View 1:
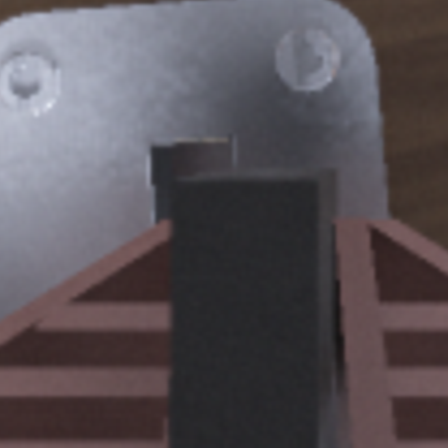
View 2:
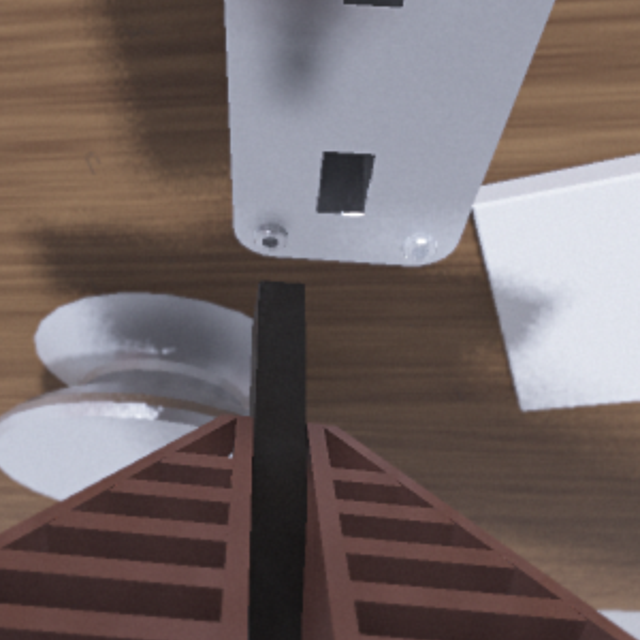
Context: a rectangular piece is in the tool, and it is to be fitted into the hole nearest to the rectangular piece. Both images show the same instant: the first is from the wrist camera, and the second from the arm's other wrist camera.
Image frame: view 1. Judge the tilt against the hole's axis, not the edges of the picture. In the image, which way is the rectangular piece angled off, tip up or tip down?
Tip down
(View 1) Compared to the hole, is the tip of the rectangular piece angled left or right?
Right.
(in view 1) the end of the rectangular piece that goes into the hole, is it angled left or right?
right
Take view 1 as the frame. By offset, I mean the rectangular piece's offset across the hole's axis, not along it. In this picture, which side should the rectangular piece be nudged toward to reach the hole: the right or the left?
It should be nudged toward the left.
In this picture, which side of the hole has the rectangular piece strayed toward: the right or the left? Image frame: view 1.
It has strayed toward the right.
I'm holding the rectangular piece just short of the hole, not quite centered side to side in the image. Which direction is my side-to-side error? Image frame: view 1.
Rightward.
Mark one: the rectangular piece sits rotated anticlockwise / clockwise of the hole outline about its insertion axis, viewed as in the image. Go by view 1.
clockwise
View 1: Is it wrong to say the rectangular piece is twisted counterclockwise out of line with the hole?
Yes
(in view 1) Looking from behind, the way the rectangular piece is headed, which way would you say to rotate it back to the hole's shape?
Counterclockwise.
